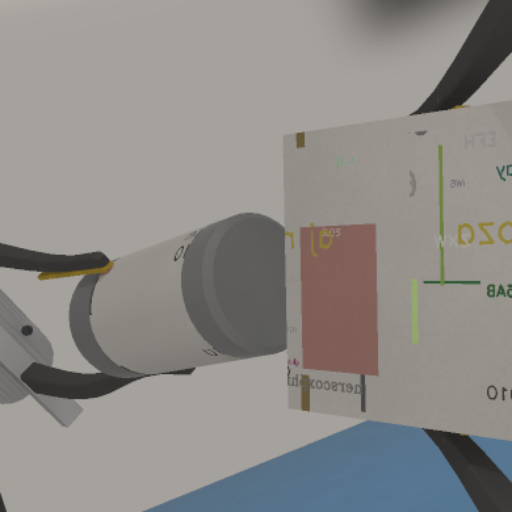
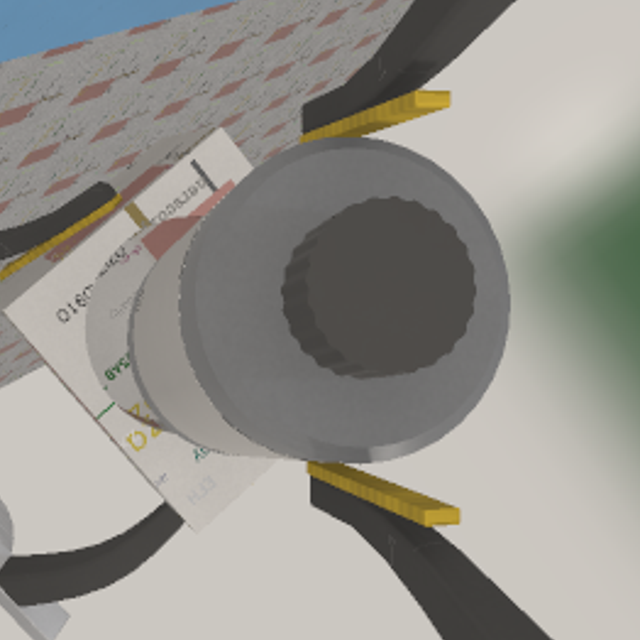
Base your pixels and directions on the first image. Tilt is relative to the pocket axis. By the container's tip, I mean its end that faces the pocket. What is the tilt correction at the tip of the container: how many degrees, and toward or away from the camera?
4° away from the camera
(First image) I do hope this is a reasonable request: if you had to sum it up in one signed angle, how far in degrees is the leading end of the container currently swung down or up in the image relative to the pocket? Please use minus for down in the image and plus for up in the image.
+11°
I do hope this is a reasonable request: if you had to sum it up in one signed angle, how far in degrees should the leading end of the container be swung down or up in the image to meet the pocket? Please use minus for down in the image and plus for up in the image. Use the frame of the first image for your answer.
-11°
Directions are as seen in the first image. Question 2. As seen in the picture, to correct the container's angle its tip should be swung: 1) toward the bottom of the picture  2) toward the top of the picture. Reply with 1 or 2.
1
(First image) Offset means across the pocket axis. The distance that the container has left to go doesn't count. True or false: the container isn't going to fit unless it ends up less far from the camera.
True
